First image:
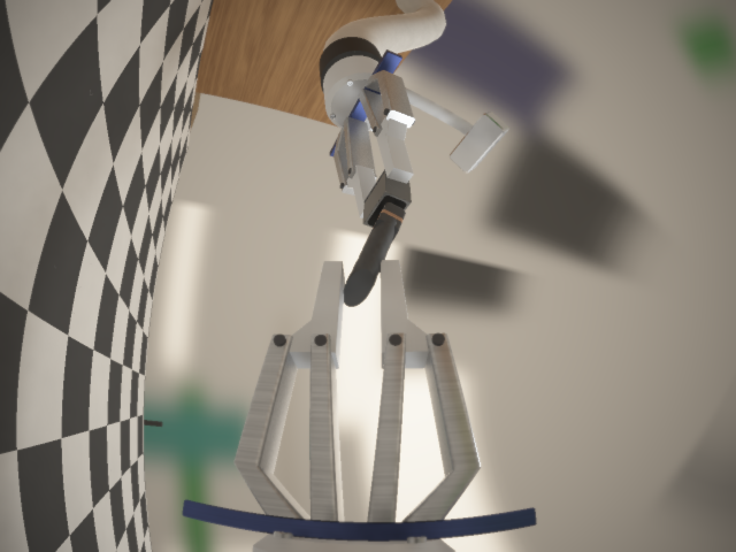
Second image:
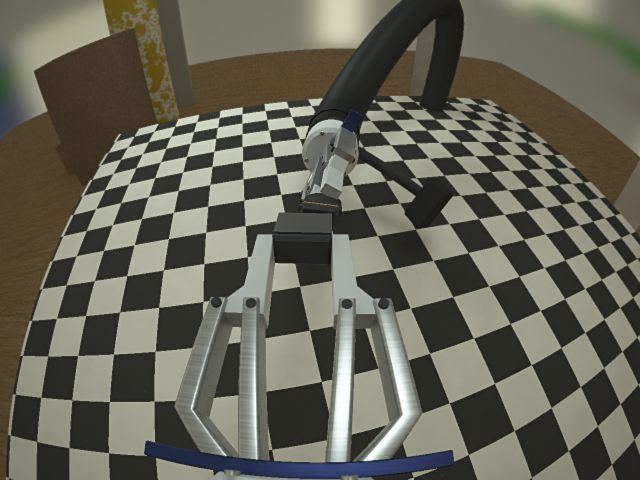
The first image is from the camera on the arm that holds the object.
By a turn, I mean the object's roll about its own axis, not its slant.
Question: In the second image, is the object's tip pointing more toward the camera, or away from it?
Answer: toward
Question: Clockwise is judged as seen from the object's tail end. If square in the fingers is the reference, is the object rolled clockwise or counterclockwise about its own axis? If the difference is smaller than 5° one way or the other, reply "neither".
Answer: clockwise
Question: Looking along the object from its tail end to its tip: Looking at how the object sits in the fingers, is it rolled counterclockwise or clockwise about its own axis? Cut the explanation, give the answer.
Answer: clockwise
